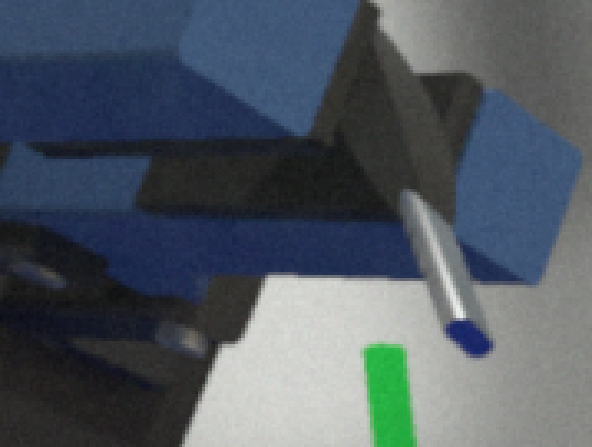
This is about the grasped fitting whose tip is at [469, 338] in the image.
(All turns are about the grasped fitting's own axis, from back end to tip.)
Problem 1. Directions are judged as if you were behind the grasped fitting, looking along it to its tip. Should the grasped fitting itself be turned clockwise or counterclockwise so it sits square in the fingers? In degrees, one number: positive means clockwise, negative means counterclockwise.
+10.0
